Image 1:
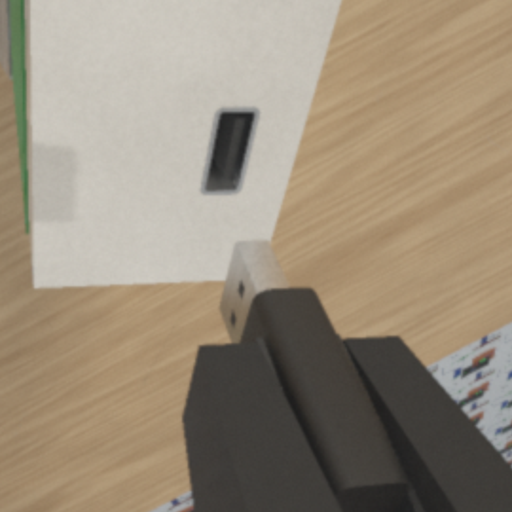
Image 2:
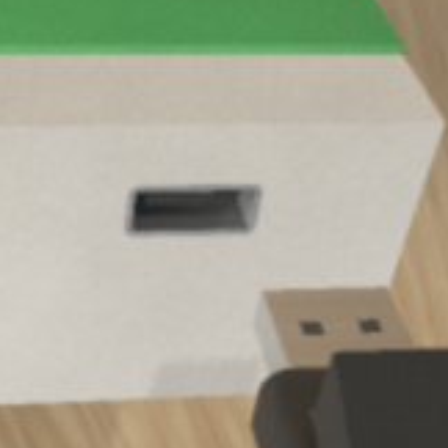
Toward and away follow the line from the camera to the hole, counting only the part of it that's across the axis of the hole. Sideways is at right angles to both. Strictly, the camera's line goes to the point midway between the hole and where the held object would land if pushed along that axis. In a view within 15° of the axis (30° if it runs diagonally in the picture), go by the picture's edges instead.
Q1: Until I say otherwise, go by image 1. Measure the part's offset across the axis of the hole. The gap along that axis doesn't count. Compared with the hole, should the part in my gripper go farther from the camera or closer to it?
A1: It should go closer to the camera.
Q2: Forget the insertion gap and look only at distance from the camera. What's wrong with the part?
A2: Too far from the camera.
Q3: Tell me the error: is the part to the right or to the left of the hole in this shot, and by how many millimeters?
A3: To the left, 4.6 millimeters
